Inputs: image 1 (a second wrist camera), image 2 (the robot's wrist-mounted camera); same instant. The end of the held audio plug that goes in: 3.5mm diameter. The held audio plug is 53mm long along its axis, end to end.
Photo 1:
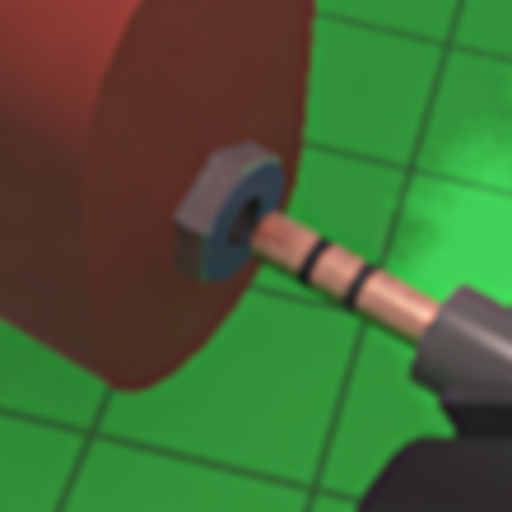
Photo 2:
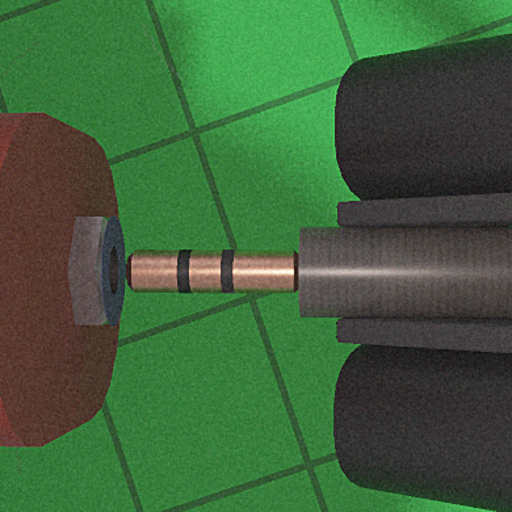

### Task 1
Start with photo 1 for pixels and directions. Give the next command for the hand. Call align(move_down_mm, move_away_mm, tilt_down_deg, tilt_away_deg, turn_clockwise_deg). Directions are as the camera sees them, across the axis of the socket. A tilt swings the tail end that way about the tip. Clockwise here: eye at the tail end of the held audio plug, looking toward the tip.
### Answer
align(-0.1, 0.0, 0, 0, 0)
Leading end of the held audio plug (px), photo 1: x=259, y=231
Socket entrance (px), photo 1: x=244, y=222
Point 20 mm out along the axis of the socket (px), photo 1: x=502, y=367
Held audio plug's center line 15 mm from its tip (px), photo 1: x=451, y=340
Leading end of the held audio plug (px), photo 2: x=129, y=271
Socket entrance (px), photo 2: x=113, y=270
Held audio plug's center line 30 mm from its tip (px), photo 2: x=501, y=272
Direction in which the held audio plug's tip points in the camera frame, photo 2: [-1.00, 0.00, 0.06]
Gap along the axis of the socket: 1 mm
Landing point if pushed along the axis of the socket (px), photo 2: x=113, y=271
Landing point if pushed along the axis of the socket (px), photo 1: x=243, y=223
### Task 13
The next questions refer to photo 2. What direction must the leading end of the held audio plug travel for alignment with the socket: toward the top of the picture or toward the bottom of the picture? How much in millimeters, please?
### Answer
0 mm
